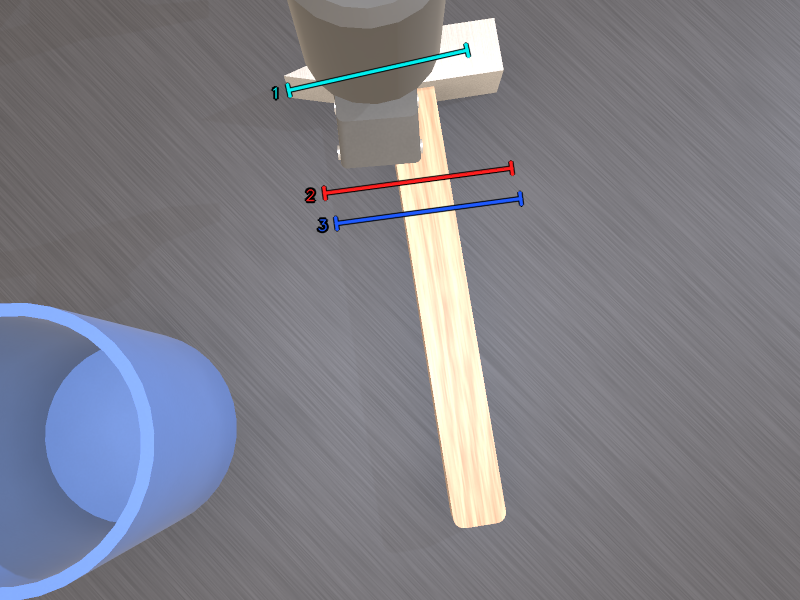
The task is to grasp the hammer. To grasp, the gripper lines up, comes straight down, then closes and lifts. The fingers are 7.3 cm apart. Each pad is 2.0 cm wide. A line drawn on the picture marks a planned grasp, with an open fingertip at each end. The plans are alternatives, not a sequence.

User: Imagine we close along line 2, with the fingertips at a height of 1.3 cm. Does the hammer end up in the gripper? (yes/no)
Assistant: yes

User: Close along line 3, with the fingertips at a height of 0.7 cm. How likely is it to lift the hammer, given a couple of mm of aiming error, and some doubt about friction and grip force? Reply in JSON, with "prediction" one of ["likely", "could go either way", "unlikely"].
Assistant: {"prediction": "likely"}
